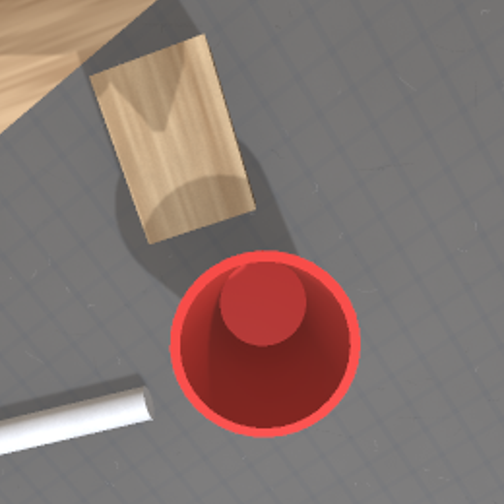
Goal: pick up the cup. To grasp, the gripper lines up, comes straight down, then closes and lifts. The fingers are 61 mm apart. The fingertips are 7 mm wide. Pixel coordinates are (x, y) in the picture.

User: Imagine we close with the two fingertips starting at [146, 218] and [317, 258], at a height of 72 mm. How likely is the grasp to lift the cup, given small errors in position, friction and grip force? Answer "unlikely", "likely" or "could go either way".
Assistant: unlikely
